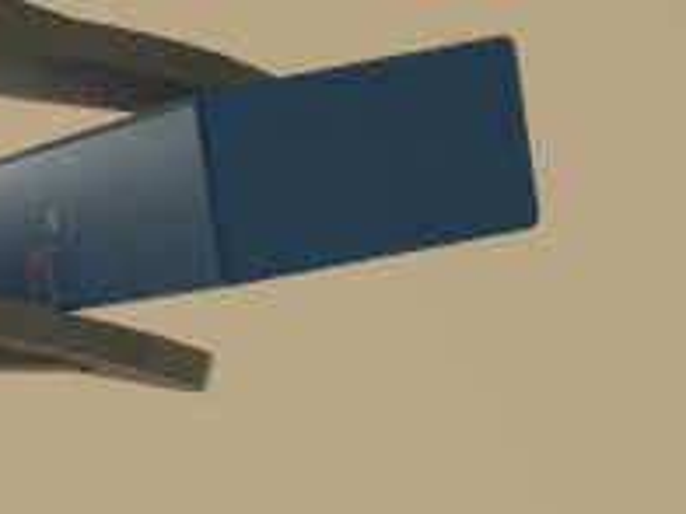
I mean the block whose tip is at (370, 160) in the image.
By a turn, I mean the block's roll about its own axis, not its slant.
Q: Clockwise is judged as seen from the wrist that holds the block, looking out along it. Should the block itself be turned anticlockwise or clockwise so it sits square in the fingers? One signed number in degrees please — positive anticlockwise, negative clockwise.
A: 24
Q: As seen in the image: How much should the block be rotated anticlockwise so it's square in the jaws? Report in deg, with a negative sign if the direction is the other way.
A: -24
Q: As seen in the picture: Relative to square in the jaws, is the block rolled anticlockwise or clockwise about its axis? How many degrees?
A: 24° anticlockwise
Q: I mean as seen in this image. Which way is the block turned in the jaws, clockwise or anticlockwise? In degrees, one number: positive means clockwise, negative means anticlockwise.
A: -24
